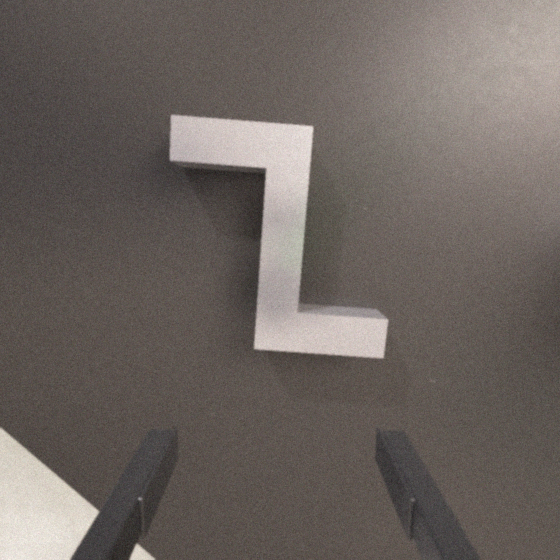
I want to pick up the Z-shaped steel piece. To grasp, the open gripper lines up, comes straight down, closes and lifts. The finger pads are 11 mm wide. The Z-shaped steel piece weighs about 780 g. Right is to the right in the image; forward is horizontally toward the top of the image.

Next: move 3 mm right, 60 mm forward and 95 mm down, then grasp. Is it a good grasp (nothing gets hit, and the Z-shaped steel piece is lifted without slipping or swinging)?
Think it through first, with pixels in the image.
Open fingertips: [225, 234] and [340, 235]
Their height above the table: 10 mm
Way in: clear.
The fingers overlap it by 13 mm from their tips.
Width at the pads: 20 mm
Once gripped, the pads press on it head-on.
Weight: about 780 g
Center of mass: [282, 241], 4 mm horizontally from the middle of where it's gripped
The pads can hold that.
Answer: Yes.

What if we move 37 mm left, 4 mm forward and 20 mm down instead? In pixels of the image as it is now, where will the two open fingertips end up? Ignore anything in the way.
[88, 401] and [260, 402]

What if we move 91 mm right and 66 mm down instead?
[405, 363] and [532, 364]

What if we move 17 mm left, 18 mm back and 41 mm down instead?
[164, 427] and [308, 428]

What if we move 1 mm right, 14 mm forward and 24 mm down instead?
[195, 369] and [363, 370]
